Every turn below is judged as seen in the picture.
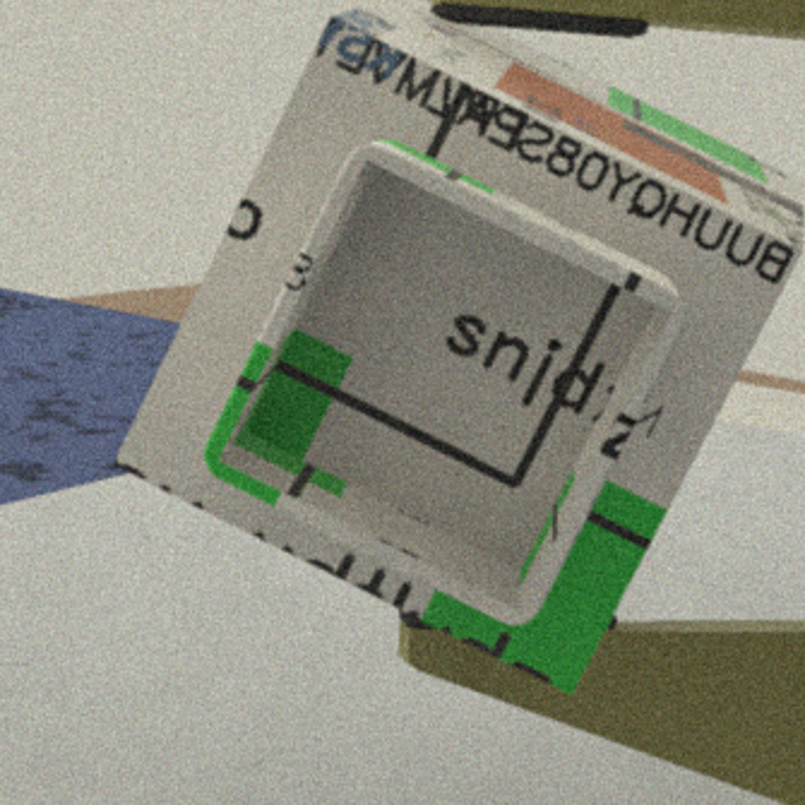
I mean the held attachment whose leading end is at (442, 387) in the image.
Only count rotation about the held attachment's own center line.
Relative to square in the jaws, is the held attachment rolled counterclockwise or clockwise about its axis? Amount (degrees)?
clockwise, 24°
